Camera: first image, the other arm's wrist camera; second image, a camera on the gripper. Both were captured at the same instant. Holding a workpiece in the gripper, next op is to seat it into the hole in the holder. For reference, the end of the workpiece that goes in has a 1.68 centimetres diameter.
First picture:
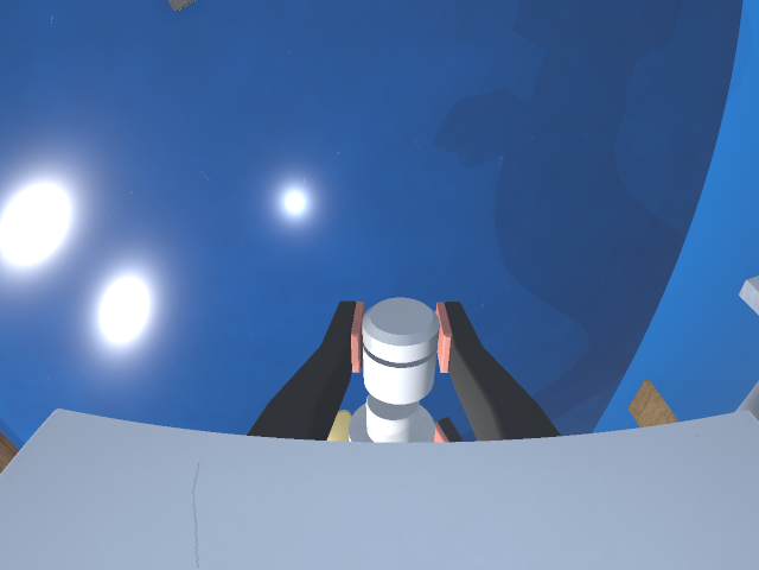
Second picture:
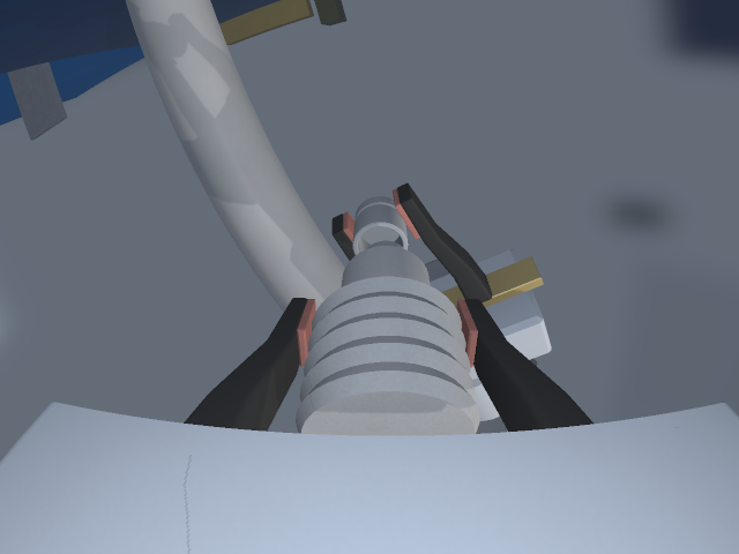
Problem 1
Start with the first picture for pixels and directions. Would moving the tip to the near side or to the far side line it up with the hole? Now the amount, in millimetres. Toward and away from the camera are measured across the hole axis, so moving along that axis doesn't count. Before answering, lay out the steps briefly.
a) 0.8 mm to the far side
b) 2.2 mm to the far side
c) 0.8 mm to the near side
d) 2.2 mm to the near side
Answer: The first picture: tip at (392, 400), hole at (398, 379)
The second picture: tip at (385, 259), hole at (380, 246)
Let g be the gap along the axis, d the offset away from the first picture's camera, and s the offset to the right in the first picture
s ≈ -1.6 mm
In the first picture it looks 6.8 mm out along the axis: 0.71 g - 0.7 d - 0.01 s = 6.8
In the second picture it looks 1.8 mm across the axis (right is positive): -0.49 d - 0.87 s = 1.8
Solving: g = 8.7 mm, d = -0.8 mm
So: a

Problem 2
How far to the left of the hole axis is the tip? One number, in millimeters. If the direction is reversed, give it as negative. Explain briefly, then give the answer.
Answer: Tip at (392, 400), hole at (398, 379)
Gap along the axis ≈ 8.7 mm
Pushed straight in, it lands at (393, 381)
Its miss has a component of 5.2 px left
Scale that way ≈ 3.33 px/mm
Offset = 5.2 / 3.33 = 1.6 mm
So: +1.6

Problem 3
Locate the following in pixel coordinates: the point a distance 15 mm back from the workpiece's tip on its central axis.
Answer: (391, 430)

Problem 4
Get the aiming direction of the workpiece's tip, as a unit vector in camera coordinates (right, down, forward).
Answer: [0.00, -0.84, -0.54]

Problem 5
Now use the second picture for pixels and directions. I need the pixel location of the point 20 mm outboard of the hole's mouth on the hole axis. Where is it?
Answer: (380, 278)

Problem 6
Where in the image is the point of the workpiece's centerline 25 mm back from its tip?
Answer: (386, 304)

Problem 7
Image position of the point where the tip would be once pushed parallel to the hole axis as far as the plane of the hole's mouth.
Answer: (384, 246)

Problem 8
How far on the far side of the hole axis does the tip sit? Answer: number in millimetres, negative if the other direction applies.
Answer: 0.0
